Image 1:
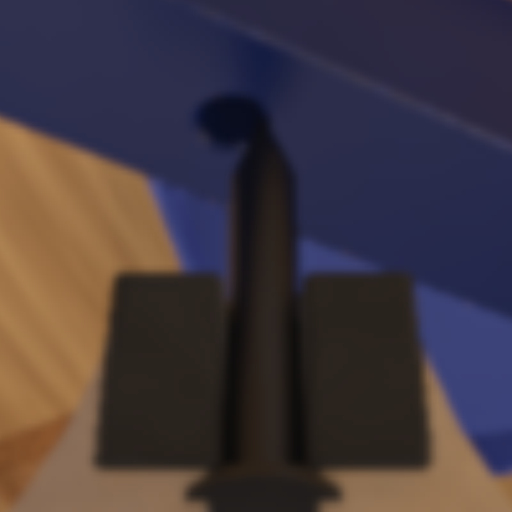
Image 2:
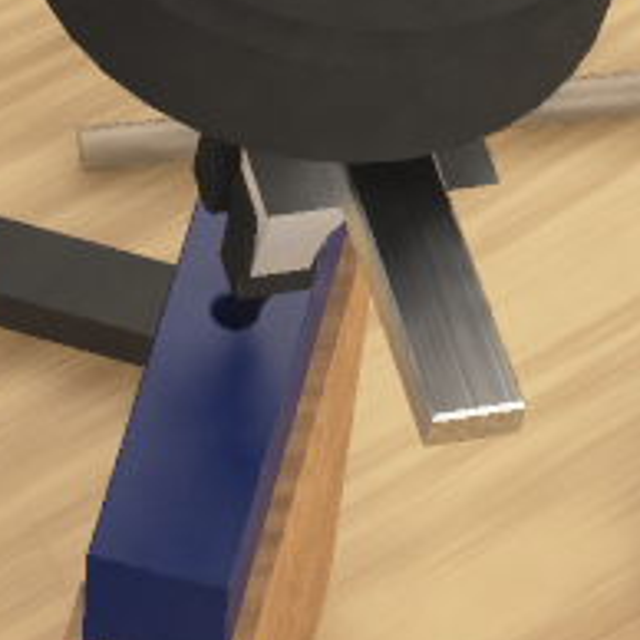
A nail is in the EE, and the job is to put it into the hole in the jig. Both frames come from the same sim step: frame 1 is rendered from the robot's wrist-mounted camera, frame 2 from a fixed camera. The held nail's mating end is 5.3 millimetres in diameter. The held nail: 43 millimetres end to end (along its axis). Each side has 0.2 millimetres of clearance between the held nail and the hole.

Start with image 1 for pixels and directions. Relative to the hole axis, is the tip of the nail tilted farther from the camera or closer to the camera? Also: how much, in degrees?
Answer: farther, 4°

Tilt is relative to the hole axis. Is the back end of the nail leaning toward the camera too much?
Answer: Yes

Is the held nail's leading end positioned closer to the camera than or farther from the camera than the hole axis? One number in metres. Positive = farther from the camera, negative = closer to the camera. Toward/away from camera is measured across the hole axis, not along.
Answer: -0.0004

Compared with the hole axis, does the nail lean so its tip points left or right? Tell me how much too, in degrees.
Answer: 0°
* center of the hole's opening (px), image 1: (231, 124)
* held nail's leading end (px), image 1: (263, 122)
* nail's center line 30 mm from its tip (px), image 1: (263, 383)
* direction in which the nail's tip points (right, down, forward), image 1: [0.00, -0.61, 0.79]
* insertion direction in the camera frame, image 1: [0.00, -0.67, 0.74]
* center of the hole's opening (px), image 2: (234, 309)
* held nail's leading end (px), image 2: (243, 324)
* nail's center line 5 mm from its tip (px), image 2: (247, 303)
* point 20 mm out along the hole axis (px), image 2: (243, 222)
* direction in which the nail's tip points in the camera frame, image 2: [-0.10, 0.60, 0.79]
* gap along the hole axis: 0.0002 m
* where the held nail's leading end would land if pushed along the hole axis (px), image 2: (242, 325)
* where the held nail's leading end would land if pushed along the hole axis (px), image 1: (263, 120)
